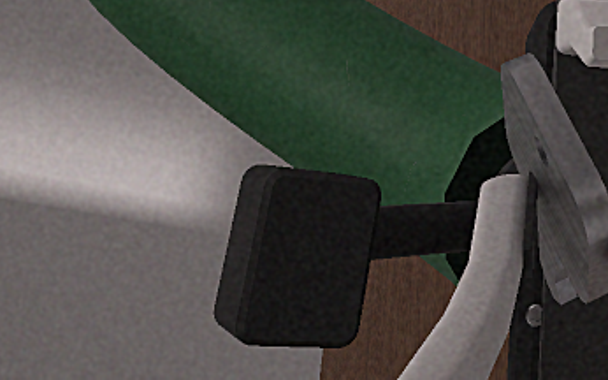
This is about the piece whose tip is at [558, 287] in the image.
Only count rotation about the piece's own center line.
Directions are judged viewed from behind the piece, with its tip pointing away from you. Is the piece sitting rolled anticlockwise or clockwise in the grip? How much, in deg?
Anticlockwise, 26 degrees
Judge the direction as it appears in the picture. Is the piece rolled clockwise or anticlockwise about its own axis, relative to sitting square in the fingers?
Anticlockwise
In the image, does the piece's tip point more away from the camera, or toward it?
Away
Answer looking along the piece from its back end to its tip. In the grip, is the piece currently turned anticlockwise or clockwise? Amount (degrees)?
Anticlockwise, 26 degrees
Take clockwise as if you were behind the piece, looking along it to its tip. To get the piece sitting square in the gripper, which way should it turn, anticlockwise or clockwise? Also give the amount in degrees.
Clockwise, 26 degrees
